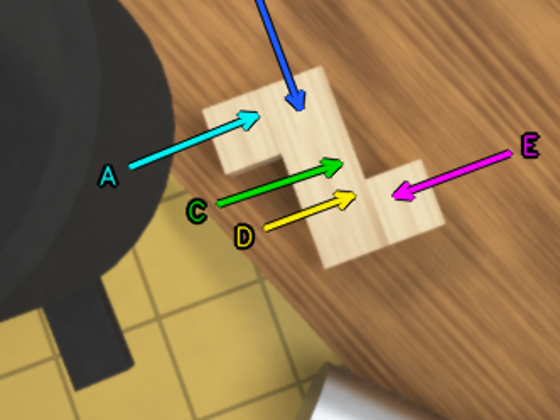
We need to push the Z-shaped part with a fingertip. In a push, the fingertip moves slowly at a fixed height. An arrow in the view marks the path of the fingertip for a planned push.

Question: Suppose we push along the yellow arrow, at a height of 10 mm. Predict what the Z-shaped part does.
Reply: It slides, and turns counterclockwise by about 20° (seen from above).
